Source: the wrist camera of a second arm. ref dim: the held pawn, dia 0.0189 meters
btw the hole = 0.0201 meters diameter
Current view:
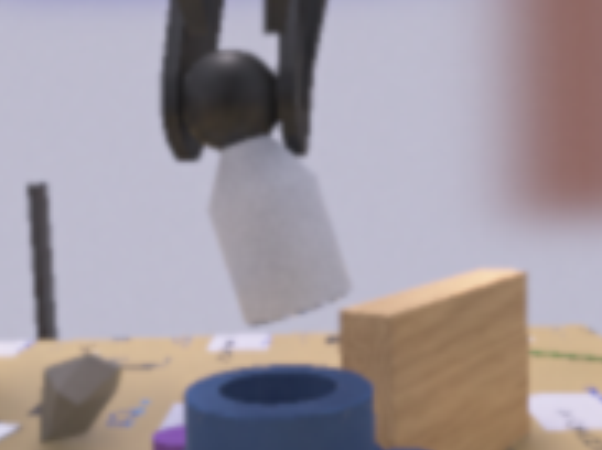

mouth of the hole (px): (278, 386)
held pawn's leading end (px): (299, 307)
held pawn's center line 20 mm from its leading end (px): (261, 192)
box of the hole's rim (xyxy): [218, 371, 337, 404]
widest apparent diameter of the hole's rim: 119 px
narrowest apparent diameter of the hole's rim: 33 px
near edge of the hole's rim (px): (277, 404)
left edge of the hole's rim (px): (218, 389)
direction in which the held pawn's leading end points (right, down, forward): [0.31, 0.95, 0.02]
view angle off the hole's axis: 74 degrees
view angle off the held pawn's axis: 83 degrees
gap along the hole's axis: 13.6 mm
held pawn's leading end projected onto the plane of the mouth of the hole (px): (302, 387)

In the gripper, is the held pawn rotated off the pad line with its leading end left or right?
right

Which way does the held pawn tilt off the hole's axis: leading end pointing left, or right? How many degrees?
16 degrees right

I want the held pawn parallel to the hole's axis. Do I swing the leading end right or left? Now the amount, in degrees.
16 degrees left

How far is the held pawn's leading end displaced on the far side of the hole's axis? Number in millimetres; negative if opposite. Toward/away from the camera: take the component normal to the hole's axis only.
-1.1
